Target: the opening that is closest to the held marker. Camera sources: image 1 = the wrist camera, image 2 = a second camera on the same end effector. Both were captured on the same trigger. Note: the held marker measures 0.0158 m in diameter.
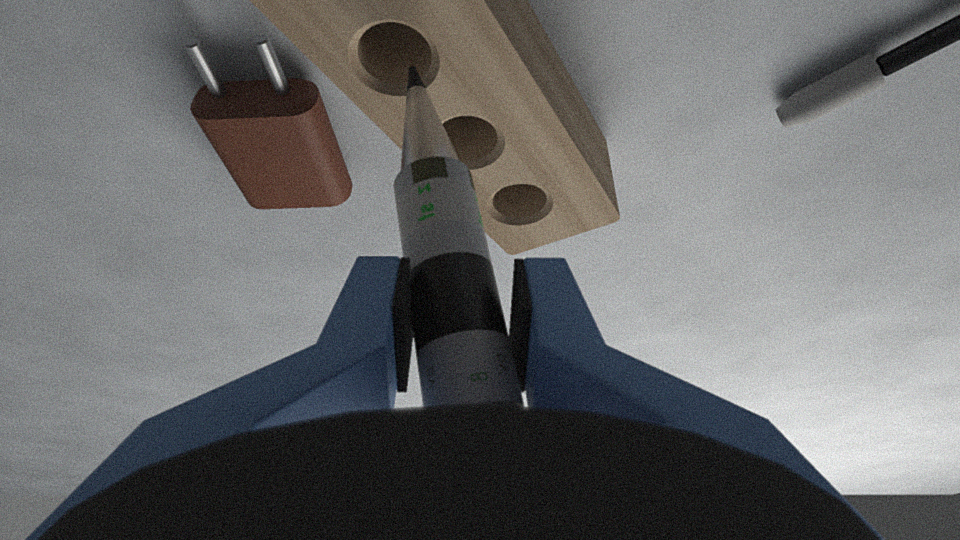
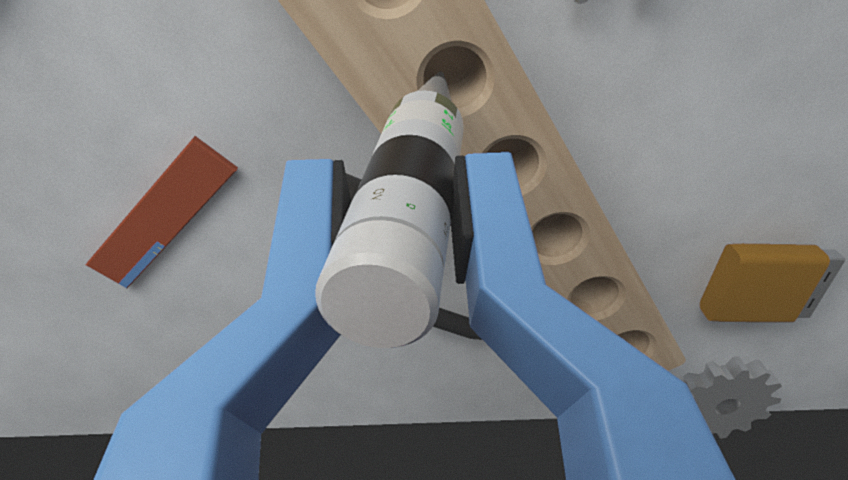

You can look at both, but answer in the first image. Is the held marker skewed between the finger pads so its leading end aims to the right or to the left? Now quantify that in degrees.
left, 10 degrees
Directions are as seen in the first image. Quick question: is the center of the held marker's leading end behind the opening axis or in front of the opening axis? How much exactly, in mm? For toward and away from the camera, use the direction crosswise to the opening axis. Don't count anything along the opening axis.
behind, 1.3 mm
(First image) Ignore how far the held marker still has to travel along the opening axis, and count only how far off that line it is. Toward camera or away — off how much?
1.3 mm away from the camera.
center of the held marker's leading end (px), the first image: [412, 68]
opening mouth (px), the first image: [394, 60]
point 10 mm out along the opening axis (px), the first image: [391, 90]
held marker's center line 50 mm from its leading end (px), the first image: [444, 246]
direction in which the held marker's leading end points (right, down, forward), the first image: [-0.18, -0.85, 0.50]
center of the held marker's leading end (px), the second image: [440, 74]
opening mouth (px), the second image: [455, 80]
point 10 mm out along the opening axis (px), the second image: [459, 94]
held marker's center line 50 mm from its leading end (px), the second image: [416, 159]
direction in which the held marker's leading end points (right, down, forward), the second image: [0.11, -0.56, 0.82]
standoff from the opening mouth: 0.3 mm
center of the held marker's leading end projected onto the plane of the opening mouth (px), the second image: [440, 74]
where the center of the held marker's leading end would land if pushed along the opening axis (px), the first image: [412, 67]
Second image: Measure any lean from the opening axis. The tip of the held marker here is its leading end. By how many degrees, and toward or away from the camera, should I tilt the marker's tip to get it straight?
3 degrees, toward the camera.
